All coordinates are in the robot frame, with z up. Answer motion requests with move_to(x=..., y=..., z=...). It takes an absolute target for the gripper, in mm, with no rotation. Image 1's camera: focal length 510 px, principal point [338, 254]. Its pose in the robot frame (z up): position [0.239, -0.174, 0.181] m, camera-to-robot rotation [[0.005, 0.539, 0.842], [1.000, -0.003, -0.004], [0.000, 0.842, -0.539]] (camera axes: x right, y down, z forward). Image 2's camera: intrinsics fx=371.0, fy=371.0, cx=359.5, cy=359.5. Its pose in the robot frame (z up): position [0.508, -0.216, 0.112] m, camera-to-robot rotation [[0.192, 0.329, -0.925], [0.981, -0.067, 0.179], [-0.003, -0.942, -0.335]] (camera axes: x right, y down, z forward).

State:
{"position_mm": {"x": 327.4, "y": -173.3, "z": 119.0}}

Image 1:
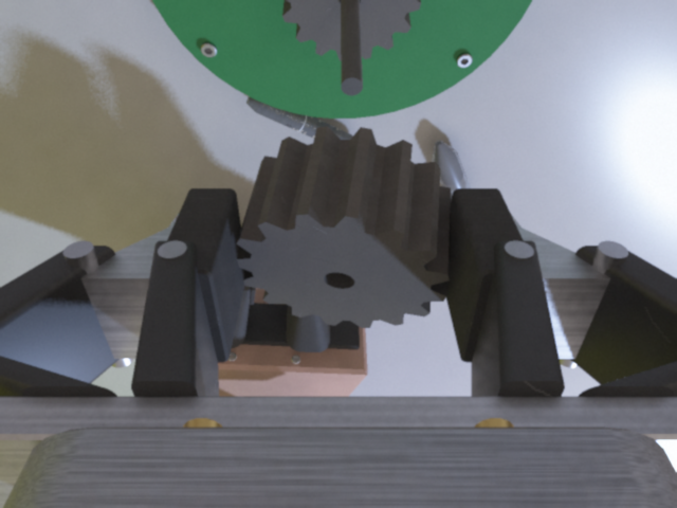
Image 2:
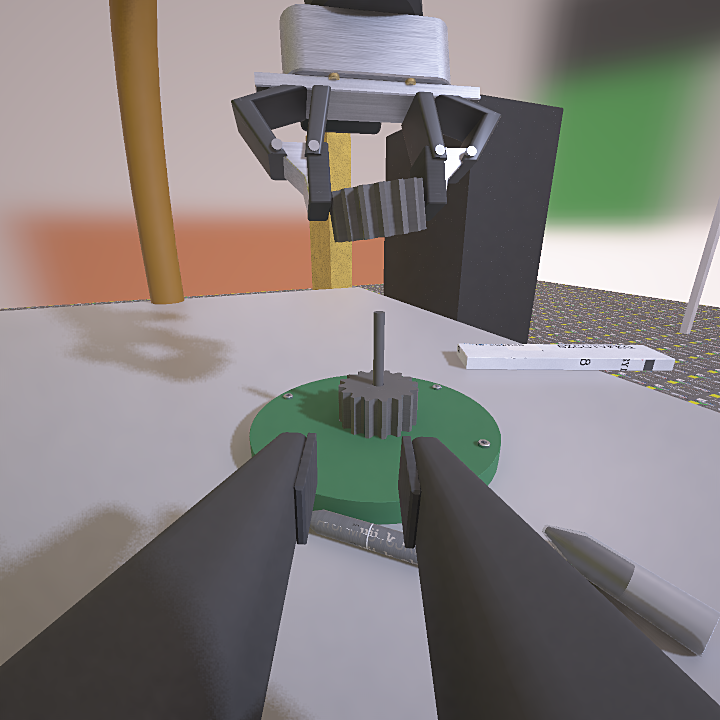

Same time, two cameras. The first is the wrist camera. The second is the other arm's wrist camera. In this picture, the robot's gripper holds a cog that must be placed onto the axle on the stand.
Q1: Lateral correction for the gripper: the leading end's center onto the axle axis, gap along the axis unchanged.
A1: move_to(x=326.8, y=-172.9, z=119.0)
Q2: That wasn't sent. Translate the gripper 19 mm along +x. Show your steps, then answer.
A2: Now at {"x": 327.4, "y": -173.3, "z": 119.0}
Move by {"x": 19.0, "y": 0.0, "z": 0.0}
x: 327.4 + 19.0 = 346.4
y: -173.3 + 0.0 = -173.3
z: 119.0 + 0.0 = 119.0
So: move_to(x=346.4, y=-173.3, z=119.0)
